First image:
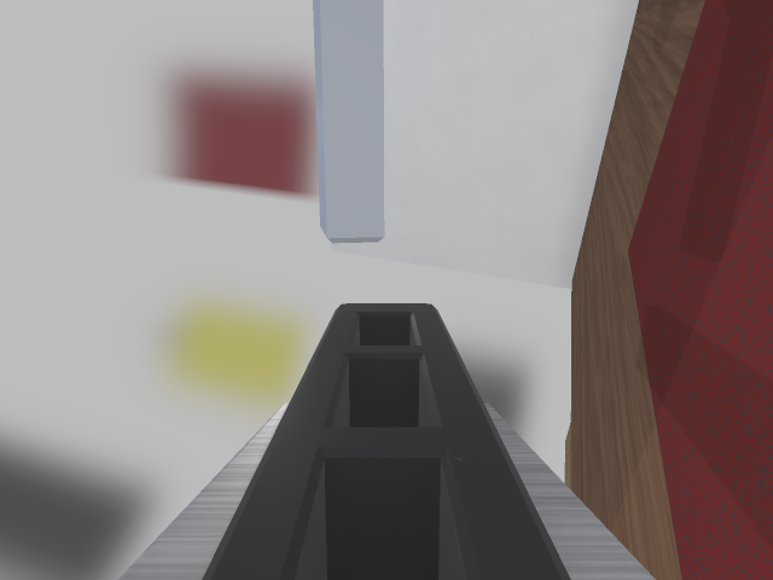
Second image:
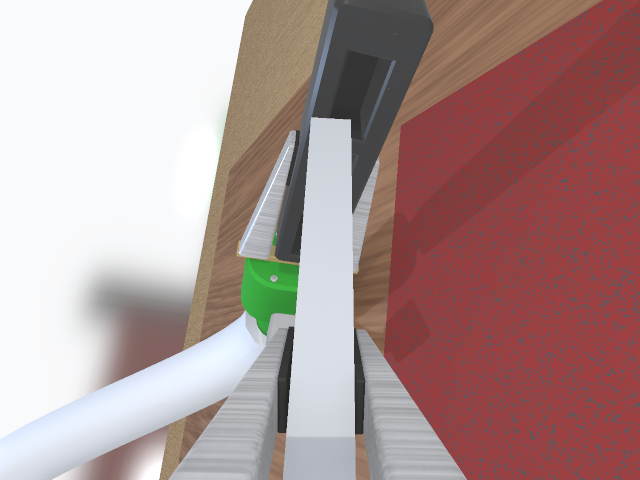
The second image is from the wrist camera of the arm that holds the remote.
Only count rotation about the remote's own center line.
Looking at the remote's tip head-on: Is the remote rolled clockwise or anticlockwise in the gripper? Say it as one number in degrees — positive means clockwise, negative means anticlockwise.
-2

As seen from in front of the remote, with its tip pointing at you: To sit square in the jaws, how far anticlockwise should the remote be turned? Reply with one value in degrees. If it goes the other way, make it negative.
-2

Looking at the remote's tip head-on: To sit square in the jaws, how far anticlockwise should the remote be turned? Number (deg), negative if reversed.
-2
